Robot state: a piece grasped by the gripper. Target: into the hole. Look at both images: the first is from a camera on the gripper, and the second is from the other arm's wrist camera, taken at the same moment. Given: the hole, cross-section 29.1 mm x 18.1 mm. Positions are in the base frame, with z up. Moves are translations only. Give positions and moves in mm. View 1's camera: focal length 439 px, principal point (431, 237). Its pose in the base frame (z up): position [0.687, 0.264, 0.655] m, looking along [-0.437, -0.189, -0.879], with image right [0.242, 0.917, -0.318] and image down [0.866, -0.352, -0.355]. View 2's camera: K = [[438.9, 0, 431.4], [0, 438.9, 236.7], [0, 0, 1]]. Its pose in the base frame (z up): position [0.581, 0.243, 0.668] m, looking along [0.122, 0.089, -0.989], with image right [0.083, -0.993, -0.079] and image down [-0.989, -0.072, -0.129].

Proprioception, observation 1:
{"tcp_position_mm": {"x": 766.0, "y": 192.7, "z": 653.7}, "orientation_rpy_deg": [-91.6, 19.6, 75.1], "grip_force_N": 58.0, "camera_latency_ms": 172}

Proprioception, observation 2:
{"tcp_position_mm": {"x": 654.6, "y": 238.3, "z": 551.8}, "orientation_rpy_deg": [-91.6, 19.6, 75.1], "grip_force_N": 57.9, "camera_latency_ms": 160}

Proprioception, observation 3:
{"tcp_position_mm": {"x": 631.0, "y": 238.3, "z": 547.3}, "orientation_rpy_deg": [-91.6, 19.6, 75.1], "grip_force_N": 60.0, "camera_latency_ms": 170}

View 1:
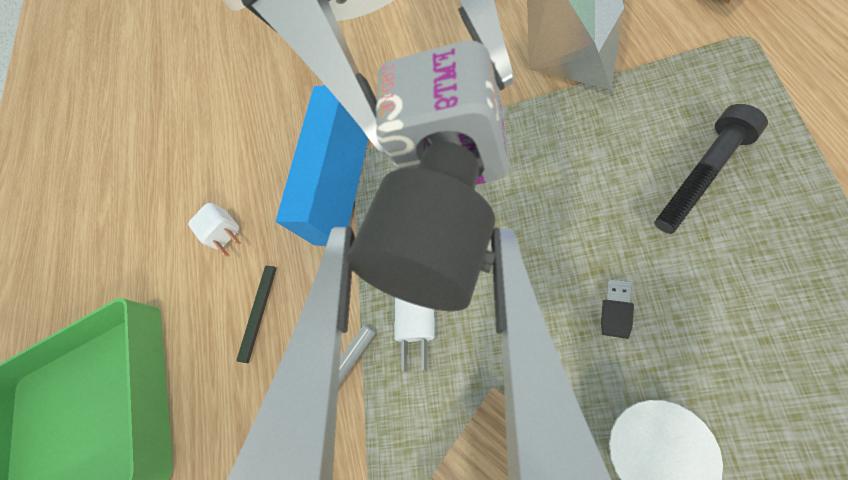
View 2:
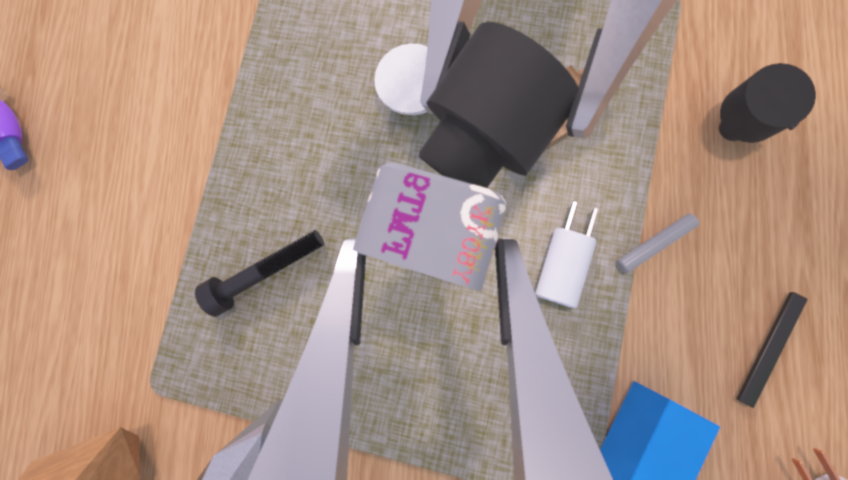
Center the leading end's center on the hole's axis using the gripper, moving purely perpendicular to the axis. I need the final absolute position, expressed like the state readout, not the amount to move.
{"x": 631.0, "y": 238.3, "z": 547.0}

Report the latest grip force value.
60.0 N

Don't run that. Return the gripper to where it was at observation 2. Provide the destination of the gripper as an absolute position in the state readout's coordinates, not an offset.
{"x": 654.6, "y": 238.3, "z": 551.8}
